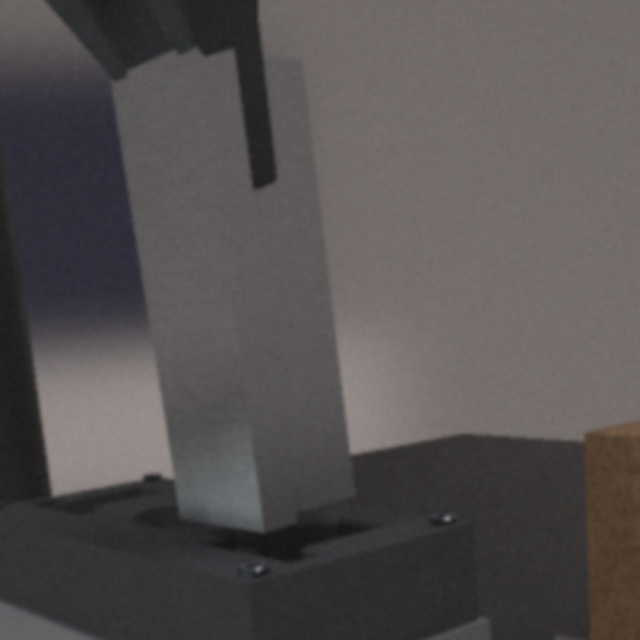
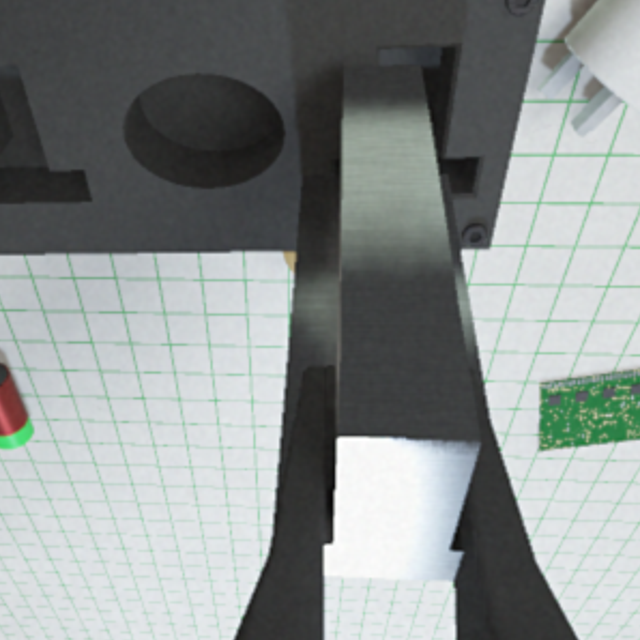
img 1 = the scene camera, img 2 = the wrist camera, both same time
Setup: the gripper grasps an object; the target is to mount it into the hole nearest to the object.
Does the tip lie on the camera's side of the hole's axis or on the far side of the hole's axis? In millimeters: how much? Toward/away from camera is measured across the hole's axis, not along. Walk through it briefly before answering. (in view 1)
View 1: tip at x=279, y=508, hole at x=303, y=536
View 2: tip at x=376, y=142, hole at x=410, y=129
Let g be the gap along the axis, d the offset away from view 1's camera, and s the offset to the right in view 1
s ≈ -5.4 mm
In view 1 it looks 7.6 mm out along the axis: 0.98 g + 0.21 d = 7.6
In view 2 it looks 0.9 mm out along the axis: 0.43 g - 0.71 d - 0.55 s = 0.9
Solving: g = 6.3 mm, d = 6.7 mm
So: far side, 6.7 mm
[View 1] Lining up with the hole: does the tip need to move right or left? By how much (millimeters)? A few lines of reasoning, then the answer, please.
Tip at x=279, y=508, hole at x=303, y=536
Gap along the axis ≈ 6.3 mm
Pushed straight in, it lands at x=282, y=532
Its miss has a component of 21.4 px left
Scale that way ≈ 3.93 px/mm
Offset = 21.4 / 3.93 = 5.4 mm
So: right, 5.4 mm
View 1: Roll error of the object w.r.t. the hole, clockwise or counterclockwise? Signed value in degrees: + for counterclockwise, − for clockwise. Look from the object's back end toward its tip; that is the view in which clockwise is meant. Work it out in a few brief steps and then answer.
Across its tip, its midline runs from x=220, y=525 to x=334, y=493
Matched to the hole, that would run from x=220, y=525 to x=334, y=493
So it's rolled about 0°
So: 0
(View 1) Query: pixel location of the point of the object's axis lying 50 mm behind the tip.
x=252, y=311
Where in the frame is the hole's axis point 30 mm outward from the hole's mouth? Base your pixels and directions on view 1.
x=293, y=417
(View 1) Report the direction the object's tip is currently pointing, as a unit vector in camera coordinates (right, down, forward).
[0.12, 0.97, 0.22]
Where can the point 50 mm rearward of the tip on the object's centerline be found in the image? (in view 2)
x=382, y=269
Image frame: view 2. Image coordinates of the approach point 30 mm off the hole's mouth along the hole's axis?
x=421, y=189
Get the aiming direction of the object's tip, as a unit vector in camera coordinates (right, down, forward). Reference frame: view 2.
[0.09, -0.76, 0.65]
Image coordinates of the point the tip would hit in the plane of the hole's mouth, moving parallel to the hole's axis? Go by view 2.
x=375, y=131
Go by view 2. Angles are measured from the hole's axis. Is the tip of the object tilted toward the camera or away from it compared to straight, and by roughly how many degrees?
Toward the camera, 2°
